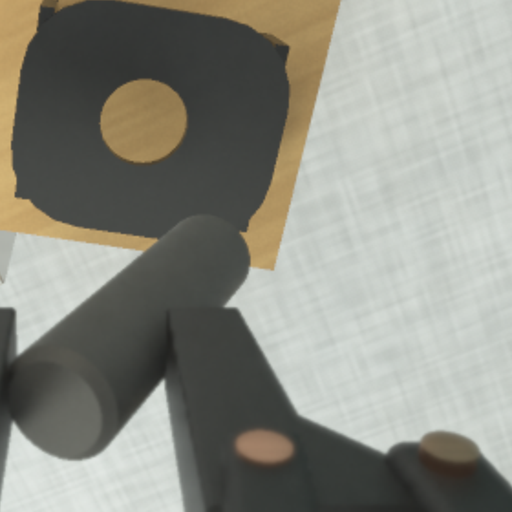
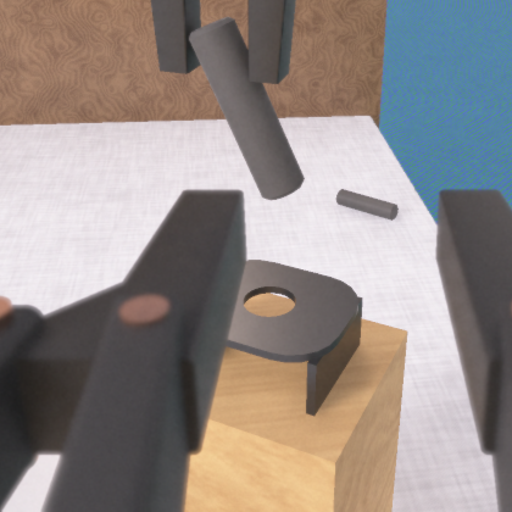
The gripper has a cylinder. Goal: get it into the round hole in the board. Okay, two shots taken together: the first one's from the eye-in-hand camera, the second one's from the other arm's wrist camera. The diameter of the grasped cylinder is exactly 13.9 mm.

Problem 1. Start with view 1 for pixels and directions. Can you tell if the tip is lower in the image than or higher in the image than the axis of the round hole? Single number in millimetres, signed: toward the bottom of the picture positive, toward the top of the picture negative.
10.6

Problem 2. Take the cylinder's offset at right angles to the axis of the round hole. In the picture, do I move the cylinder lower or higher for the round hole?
Move it higher in the picture.

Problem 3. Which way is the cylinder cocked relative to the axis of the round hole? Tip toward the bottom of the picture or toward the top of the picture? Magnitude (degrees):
1° down
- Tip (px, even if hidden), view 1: [209, 254]
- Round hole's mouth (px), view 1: [143, 123]
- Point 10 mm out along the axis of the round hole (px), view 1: [146, 134]
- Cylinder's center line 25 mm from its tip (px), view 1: [151, 312]
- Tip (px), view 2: [284, 190]
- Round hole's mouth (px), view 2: [269, 301]
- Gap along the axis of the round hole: 47.4 mm
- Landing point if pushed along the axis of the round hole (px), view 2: [283, 323]
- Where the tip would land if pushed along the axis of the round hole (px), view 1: [181, 173]

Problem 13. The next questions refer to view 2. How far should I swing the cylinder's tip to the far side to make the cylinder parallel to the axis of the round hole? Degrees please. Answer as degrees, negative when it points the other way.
9
